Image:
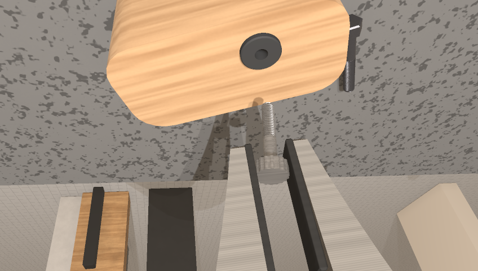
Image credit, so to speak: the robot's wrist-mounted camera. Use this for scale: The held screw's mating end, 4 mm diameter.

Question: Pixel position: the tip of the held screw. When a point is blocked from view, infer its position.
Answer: (267,105)
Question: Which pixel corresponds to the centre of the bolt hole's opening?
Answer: (261,54)
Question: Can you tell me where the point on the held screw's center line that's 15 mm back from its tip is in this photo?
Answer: (269,145)
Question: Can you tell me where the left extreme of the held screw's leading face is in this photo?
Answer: (261,106)
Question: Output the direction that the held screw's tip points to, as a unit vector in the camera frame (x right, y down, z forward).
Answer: [0.01, -0.82, 0.58]
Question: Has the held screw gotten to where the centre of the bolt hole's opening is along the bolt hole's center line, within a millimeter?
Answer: No
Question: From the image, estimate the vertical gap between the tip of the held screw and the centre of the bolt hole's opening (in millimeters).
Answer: 12.0
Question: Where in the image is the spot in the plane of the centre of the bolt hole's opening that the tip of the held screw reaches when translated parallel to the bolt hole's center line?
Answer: (260,79)
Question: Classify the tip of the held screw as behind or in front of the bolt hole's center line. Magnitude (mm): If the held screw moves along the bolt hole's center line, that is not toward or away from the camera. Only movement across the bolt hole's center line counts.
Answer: 10.3 mm behind
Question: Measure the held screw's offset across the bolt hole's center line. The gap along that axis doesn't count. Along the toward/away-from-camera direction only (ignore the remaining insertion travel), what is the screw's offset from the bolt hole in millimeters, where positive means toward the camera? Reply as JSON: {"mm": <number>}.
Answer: {"mm": -10.3}
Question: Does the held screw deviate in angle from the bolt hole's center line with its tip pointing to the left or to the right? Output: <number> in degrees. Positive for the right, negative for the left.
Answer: 8.1
